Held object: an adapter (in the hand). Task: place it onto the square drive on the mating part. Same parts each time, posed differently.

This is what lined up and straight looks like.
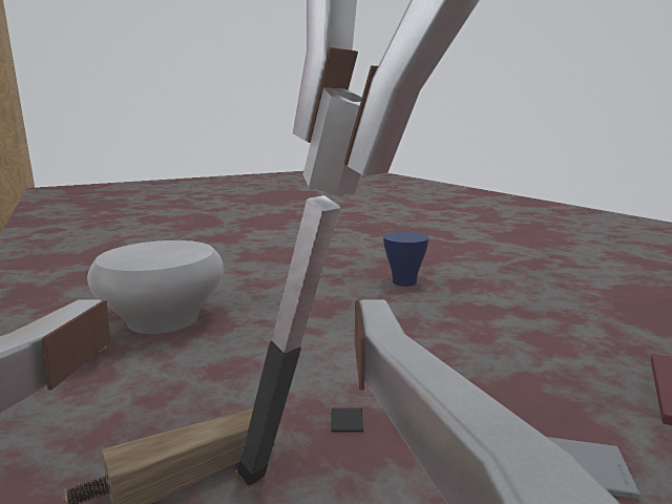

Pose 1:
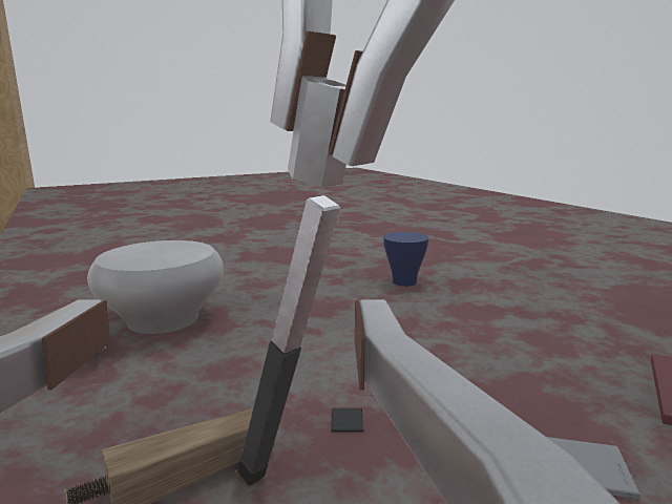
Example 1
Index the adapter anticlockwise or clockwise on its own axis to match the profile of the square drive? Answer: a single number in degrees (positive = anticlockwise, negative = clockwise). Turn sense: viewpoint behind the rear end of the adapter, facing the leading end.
1
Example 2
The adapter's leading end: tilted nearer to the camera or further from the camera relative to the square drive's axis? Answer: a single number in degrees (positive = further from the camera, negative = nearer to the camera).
-3
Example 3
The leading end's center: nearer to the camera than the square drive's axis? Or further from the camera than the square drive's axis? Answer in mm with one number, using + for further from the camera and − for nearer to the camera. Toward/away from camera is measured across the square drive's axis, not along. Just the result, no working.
-6

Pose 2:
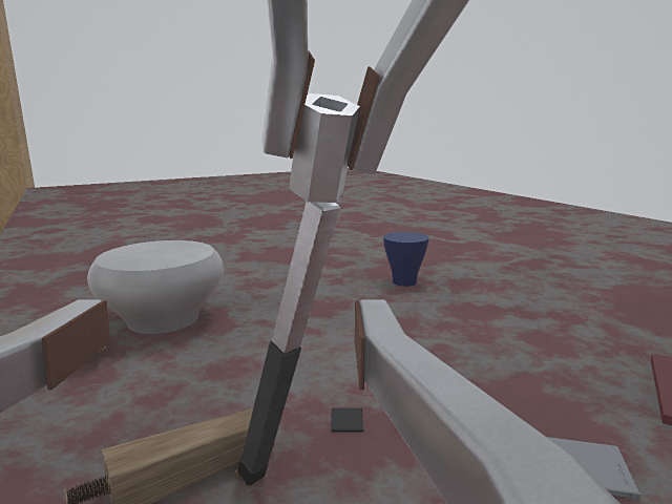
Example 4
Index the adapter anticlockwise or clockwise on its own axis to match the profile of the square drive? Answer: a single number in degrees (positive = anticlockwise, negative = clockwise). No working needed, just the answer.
-30
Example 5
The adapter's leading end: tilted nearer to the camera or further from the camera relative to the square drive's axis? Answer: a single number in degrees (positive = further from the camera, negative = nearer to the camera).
6
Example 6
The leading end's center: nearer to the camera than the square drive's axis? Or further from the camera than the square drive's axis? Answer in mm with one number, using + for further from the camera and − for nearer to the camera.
-2

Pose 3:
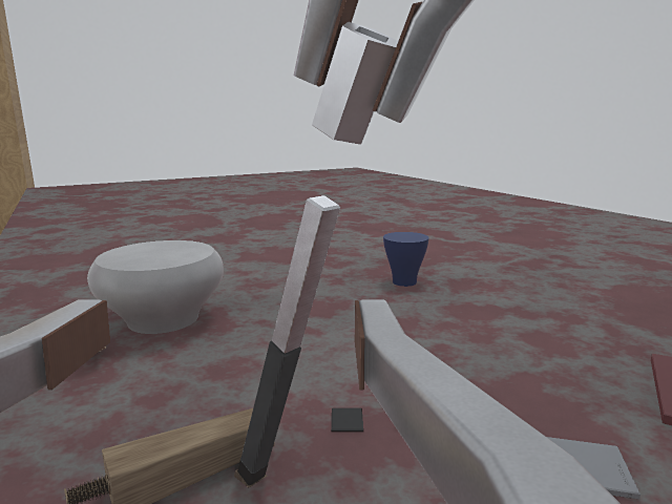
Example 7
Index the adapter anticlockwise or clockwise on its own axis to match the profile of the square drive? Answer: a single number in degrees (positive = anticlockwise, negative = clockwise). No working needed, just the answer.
-35
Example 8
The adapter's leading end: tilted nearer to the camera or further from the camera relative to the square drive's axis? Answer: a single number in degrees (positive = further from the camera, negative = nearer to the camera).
5
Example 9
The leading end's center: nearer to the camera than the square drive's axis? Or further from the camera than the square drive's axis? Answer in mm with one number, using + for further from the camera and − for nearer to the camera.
-2

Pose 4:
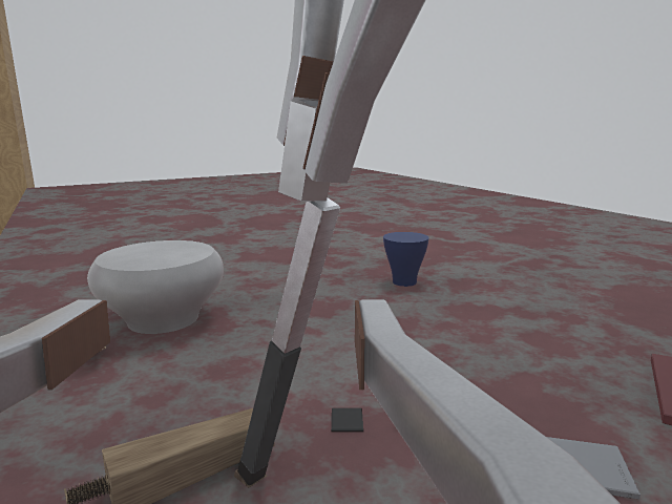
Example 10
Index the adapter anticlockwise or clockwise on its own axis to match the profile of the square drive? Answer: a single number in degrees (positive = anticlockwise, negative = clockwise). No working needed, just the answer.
17
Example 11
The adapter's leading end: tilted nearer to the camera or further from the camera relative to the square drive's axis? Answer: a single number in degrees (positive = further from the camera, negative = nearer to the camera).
-4

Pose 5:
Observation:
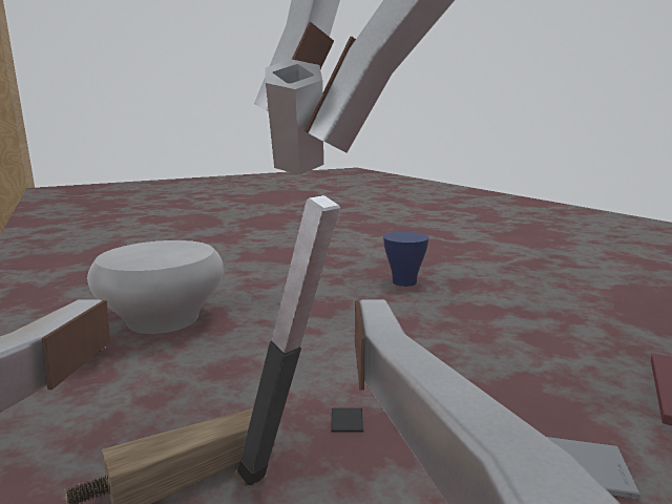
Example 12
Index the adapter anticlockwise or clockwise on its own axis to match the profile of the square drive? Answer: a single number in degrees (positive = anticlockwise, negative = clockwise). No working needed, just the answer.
6
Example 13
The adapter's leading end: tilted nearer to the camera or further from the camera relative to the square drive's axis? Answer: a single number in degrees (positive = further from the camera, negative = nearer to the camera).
17
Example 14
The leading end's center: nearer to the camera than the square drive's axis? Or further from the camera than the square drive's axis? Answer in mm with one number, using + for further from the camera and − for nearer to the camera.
3

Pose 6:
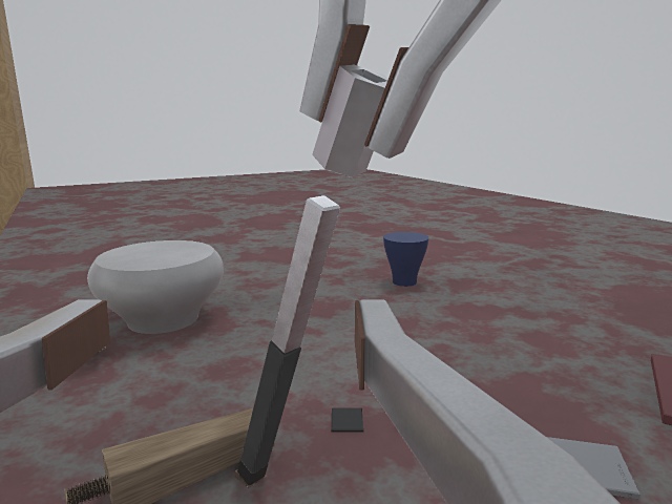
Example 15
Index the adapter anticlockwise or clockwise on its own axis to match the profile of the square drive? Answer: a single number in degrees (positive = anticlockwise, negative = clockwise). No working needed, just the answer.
-15
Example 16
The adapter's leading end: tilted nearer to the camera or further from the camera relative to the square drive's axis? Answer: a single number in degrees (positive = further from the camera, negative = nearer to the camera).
3
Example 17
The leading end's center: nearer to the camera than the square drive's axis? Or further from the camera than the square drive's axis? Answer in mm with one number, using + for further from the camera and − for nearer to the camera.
2

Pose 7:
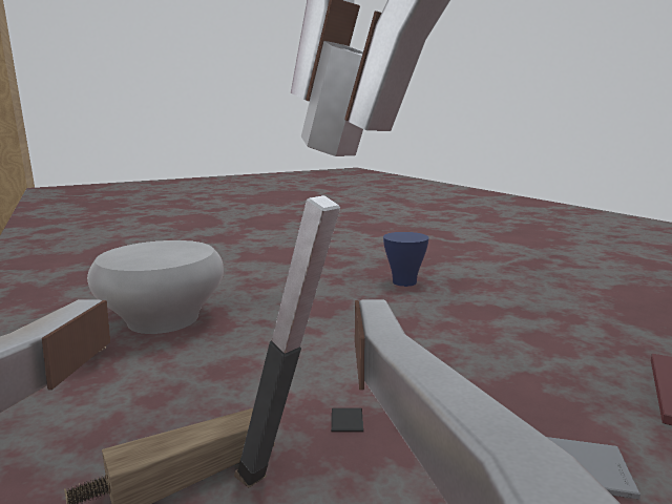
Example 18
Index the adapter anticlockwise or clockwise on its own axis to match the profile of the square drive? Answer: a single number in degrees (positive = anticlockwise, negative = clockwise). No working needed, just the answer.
0
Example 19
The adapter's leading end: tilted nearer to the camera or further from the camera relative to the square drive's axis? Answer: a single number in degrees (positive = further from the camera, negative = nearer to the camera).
-2
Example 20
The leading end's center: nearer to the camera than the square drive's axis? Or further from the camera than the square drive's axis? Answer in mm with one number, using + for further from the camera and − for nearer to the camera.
-2
